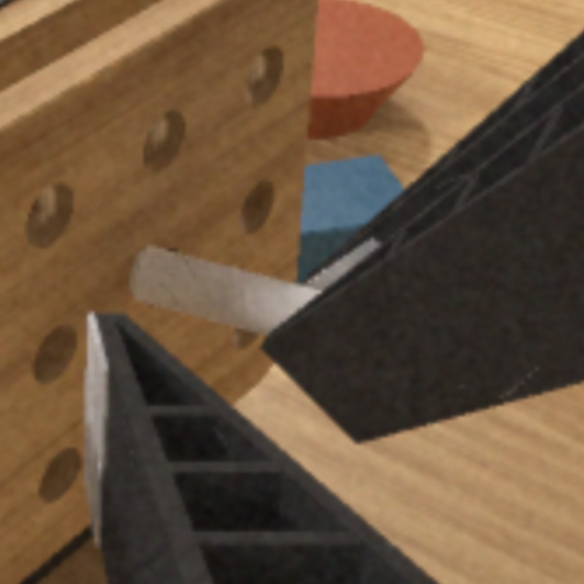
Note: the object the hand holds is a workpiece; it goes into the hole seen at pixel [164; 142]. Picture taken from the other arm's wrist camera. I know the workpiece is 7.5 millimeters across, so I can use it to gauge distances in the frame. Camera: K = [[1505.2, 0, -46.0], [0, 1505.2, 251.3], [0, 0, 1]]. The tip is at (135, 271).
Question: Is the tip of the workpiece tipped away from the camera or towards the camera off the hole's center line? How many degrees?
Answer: Towards, 20°

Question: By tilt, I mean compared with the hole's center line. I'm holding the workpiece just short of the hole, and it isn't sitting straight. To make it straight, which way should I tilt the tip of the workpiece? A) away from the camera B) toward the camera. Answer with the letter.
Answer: A

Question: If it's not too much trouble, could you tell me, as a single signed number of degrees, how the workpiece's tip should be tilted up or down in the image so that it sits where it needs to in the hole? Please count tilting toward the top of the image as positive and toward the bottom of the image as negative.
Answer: +10°

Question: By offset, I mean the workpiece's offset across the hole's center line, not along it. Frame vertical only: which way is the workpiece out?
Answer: Toward the bottom
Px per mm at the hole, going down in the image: 7.6
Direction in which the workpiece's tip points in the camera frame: [-0.92, -0.25, 0.30]
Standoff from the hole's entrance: 2.3 mm
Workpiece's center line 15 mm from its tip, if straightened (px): (226, 316)
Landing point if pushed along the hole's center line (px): (122, 264)
